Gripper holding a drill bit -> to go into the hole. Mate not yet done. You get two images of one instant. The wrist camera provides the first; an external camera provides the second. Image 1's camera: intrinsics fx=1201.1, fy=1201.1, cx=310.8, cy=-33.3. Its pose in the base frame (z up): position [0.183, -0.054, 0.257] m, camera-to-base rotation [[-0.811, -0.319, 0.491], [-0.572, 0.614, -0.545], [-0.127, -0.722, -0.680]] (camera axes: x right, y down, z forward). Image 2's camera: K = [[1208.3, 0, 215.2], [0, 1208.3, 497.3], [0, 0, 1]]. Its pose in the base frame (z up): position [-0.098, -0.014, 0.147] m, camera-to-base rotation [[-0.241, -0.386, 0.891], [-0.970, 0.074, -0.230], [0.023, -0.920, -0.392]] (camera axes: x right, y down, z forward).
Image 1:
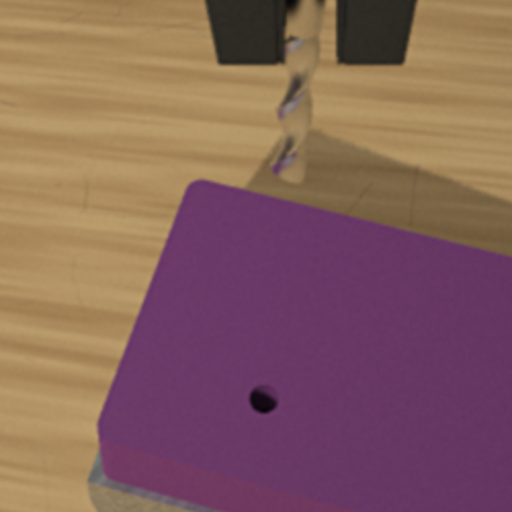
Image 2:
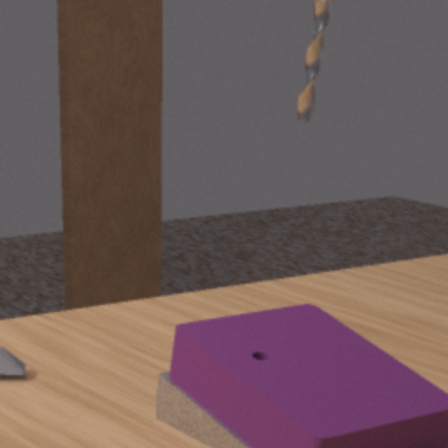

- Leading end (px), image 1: (287,173)
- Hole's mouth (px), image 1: (264,399)
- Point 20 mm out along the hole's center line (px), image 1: (268,353)
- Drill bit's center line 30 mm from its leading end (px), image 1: (300,48)
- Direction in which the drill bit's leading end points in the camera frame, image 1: [-0.07, 0.69, 0.72]
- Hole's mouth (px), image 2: (260,356)
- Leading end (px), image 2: (302,120)
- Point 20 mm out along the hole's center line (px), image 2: (270,302)
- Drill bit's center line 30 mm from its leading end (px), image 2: (321,17)
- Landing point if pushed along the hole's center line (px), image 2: (260,356)
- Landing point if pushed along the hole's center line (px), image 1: (264,399)
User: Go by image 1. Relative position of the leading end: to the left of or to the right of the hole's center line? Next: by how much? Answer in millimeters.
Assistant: 0.0 mm
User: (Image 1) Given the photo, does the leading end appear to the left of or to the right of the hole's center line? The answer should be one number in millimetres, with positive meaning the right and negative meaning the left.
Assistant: 0.0
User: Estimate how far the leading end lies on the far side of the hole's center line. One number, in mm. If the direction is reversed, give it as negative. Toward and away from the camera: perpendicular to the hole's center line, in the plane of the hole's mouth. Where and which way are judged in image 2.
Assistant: 0.0
